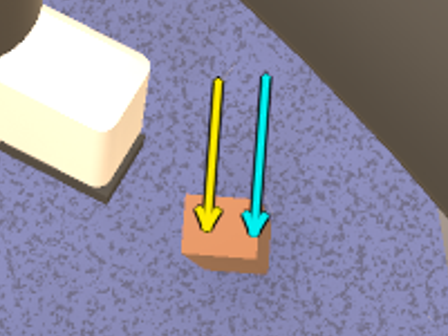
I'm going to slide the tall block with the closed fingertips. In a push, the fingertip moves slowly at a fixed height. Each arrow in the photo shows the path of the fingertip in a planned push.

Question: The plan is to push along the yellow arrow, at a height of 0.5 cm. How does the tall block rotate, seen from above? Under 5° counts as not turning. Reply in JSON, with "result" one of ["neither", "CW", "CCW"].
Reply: {"result": "CCW"}
